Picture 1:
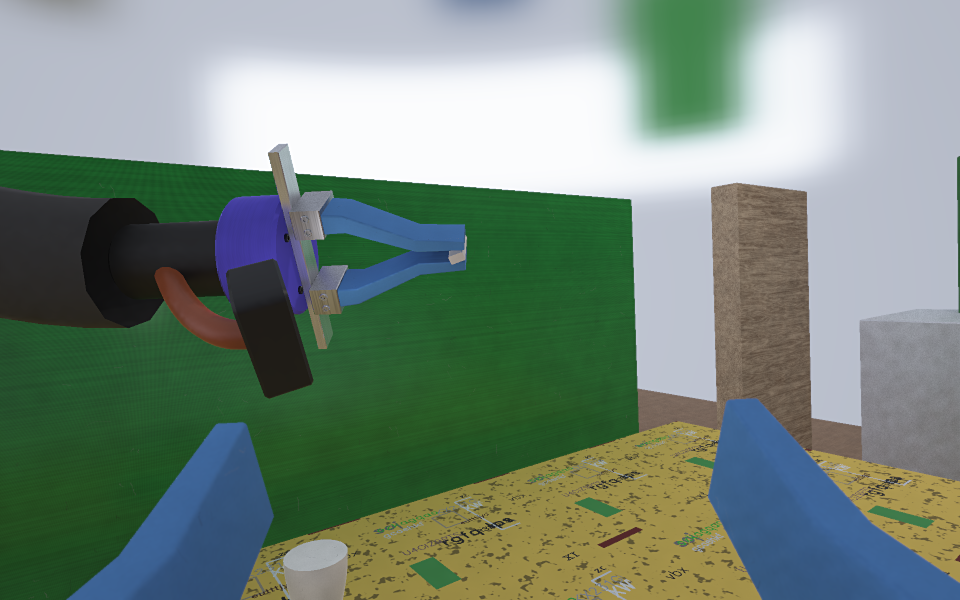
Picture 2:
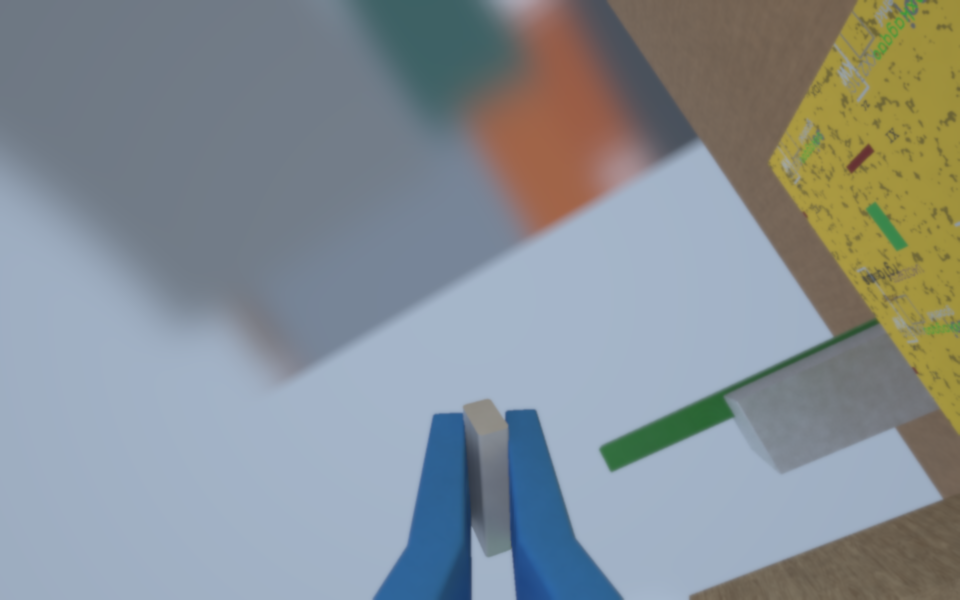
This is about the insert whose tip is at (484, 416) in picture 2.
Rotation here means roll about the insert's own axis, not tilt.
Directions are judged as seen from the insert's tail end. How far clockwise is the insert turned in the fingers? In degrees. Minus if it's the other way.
19
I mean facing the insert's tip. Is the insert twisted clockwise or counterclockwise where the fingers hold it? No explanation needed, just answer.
Counterclockwise
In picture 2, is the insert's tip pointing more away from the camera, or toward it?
Toward
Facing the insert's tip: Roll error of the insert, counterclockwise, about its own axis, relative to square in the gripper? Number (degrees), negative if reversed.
19
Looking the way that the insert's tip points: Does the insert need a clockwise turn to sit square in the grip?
No
